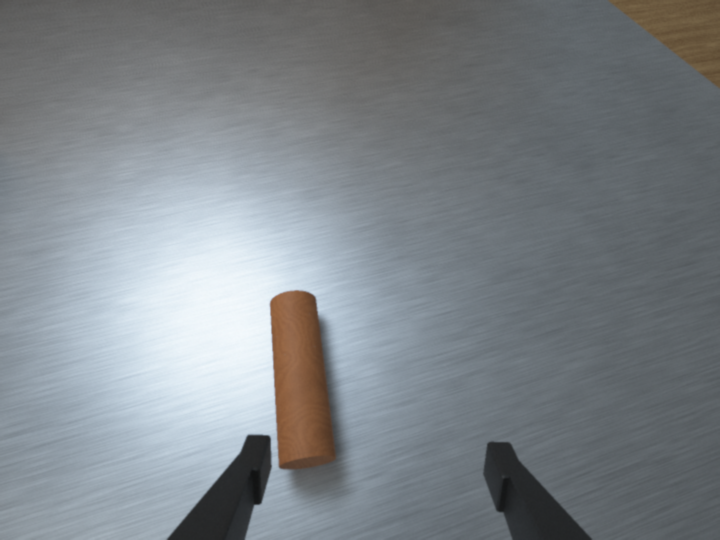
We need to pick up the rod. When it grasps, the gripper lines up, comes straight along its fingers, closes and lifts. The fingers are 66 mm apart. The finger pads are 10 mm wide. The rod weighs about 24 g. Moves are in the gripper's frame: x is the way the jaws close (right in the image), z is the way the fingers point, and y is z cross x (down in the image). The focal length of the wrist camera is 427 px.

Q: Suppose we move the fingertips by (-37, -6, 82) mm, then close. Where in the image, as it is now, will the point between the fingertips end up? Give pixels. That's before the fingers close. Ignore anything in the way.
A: (297, 323)

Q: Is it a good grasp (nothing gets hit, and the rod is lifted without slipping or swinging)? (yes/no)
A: no
